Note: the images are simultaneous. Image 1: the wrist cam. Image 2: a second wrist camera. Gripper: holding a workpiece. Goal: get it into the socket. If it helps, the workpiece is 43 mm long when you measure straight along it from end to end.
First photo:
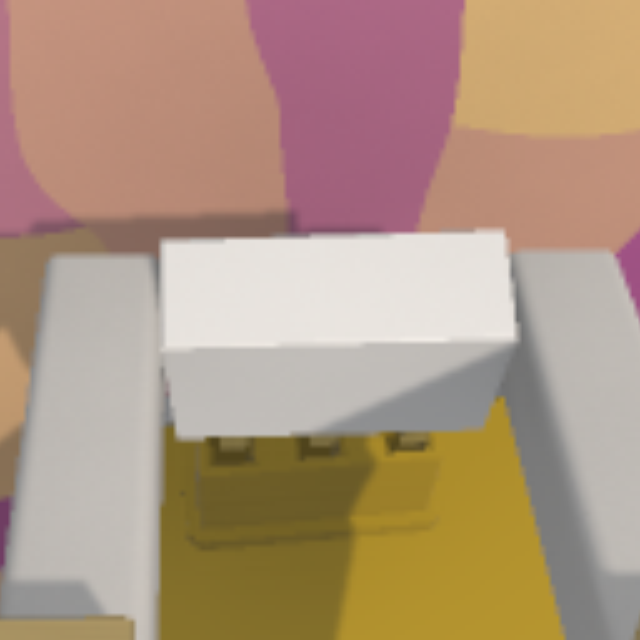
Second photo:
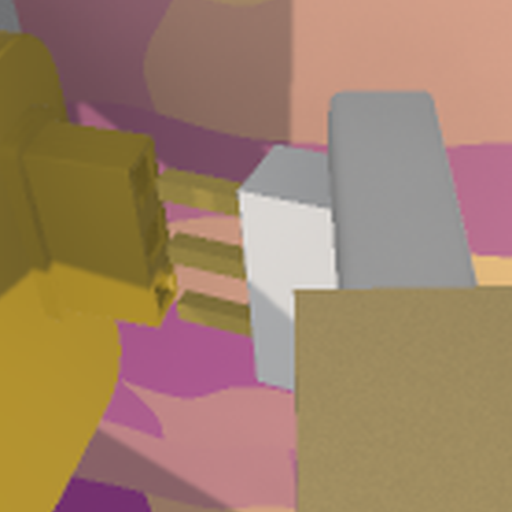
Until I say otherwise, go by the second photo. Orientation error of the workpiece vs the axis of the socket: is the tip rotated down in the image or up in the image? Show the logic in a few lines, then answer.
Tip at x=173, y=247
20 mm back along its center line: x=286, y=273
If it were straight, that would be at x=292, y=267
The difference has a component of 6.4 px down in the image
At about 6.44 px/mm, that's 6.4 / 6.44 = 1.0 mm
Its back end leans asin(1.0 / 20) = 3° that way, so its tip points up in the image
=> up
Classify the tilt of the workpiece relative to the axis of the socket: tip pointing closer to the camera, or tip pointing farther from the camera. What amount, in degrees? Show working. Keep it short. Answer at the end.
If it were straight, the workpiece would be seen about 70° from end-on
It's seen about 63° from end-on
Its back end leans 70 - 63 = 7° closer to the camera, so its tip points farther from the camera
=> farther, 7°
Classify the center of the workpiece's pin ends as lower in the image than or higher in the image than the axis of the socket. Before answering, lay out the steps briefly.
Tip at x=173, y=247, socket at x=155, y=237
Gap along the axis ≈ 3.6 mm
Pushed straight in, it lands at x=152, y=243
Its miss has a component of 6.9 px down in the image
Scale that way ≈ 6.19 px/mm
Offset = 6.9 / 6.19 = 1.1 mm
=> lower
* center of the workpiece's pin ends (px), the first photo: x=322, y=433
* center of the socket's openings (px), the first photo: x=318, y=436
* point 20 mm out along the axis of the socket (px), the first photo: x=328, y=361
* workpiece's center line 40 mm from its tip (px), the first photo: x=334, y=300
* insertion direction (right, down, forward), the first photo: [-0.02, 0.52, 0.85]
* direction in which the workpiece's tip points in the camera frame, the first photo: [0.02, 0.41, 0.91]
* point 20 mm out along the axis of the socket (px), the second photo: x=273, y=257
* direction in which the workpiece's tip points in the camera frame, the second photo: [-0.92, -0.23, 0.31]
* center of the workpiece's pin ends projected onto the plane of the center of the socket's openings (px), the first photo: x=321, y=445
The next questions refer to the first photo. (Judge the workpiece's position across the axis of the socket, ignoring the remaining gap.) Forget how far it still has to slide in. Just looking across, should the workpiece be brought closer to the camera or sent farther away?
farther away
